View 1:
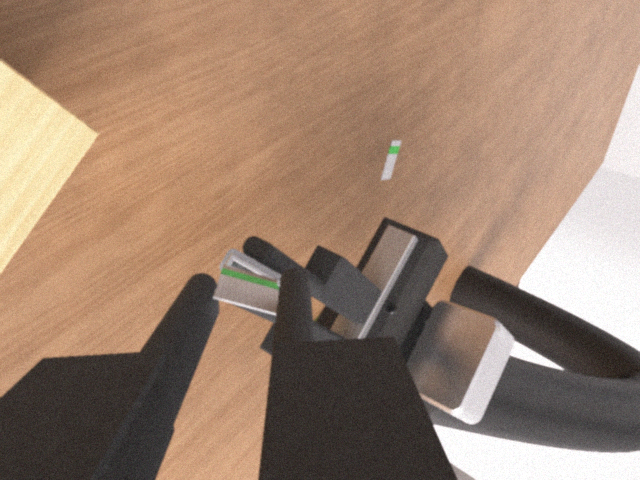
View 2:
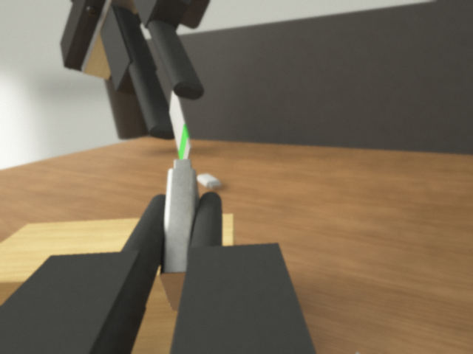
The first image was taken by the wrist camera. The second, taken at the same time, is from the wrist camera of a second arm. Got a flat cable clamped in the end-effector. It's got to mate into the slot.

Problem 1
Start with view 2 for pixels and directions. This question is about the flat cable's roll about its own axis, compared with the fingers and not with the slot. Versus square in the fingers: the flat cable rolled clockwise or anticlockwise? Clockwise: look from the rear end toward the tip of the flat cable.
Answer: Clockwise

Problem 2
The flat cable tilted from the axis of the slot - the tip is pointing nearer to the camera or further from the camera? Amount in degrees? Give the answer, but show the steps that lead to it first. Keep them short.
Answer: Tip at (187, 162)
20 mm back along its center line: (176, 117)
If it were straight, that would be at (189, 121)
The difference has a component of 3.8 px nearer to the camera
At about 2.19 px/mm, that's 3.8 / 2.19 = 1.7 mm
Its rear end leans asin(1.7 / 20) = 5° that way, so its tip points further from the camera
Answer: 5° further

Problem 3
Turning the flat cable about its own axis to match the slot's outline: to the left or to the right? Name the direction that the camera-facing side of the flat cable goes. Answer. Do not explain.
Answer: Left

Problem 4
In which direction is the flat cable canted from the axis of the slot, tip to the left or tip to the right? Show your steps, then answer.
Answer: Tip at (187, 162)
20 mm back along its center line: (176, 117)
If it were straight, that would be at (189, 121)
The difference has a component of 12.7 px to the left
At about 2.89 px/mm, that's 12.7 / 2.89 = 4.4 mm
Its rear end leans asin(4.4 / 20) = 13° that way, so its tip points to the right
Answer: Right

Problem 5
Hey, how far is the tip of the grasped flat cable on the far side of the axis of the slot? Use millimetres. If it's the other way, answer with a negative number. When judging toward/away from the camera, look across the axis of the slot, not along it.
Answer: 1.8

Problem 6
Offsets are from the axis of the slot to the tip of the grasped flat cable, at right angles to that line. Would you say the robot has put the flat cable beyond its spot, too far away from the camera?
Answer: Yes

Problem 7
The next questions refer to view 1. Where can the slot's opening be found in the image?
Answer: (256, 276)

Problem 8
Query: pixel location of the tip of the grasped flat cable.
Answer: (250, 273)

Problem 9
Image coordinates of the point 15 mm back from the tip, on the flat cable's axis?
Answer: (249, 287)

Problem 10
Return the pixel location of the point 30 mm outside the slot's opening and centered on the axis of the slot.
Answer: (256, 275)

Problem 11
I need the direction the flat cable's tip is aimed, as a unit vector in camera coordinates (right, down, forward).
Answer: [-0.12, -0.16, 0.98]

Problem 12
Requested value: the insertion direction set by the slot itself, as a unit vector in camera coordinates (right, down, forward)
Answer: [-0.12, 0.07, 0.99]

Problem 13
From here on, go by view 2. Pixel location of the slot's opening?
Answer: (186, 179)

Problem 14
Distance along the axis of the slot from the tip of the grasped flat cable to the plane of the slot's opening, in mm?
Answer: 8.7 mm

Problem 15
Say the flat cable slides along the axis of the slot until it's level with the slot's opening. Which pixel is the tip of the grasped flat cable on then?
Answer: (186, 183)

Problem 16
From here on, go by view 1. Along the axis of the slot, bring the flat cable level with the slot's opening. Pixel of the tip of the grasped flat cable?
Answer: (250, 273)
